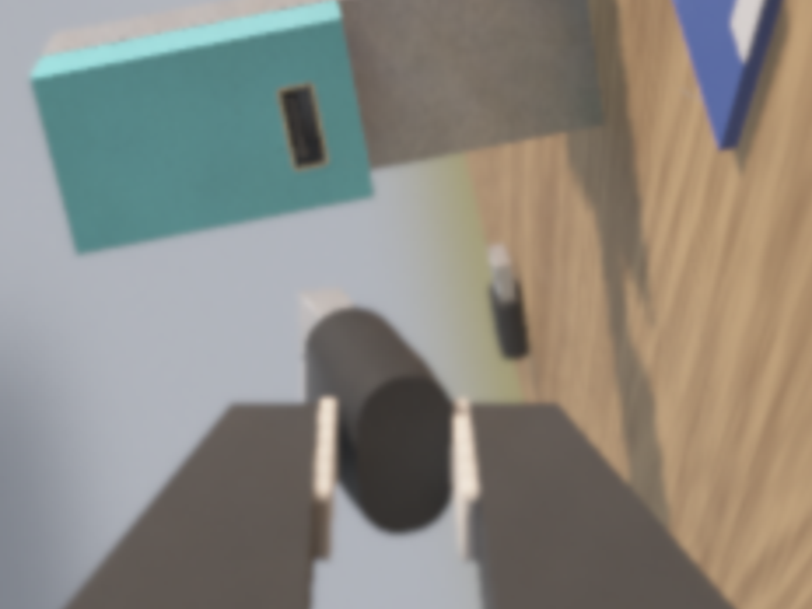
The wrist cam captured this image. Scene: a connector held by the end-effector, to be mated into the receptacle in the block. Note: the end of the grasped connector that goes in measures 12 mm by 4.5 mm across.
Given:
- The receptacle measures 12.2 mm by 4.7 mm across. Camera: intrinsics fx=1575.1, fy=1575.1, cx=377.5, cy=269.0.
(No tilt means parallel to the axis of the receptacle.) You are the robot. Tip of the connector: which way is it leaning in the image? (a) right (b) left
b
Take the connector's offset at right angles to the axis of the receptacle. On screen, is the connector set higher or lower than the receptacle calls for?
lower
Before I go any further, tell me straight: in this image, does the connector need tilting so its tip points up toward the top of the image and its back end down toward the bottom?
Yes
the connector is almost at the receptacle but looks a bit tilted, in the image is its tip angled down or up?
its tip is angled down.
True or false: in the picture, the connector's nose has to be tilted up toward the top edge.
True
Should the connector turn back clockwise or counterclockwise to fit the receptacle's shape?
counterclockwise
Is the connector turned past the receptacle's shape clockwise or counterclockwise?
clockwise
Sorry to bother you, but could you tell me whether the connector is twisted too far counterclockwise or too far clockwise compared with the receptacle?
Clockwise
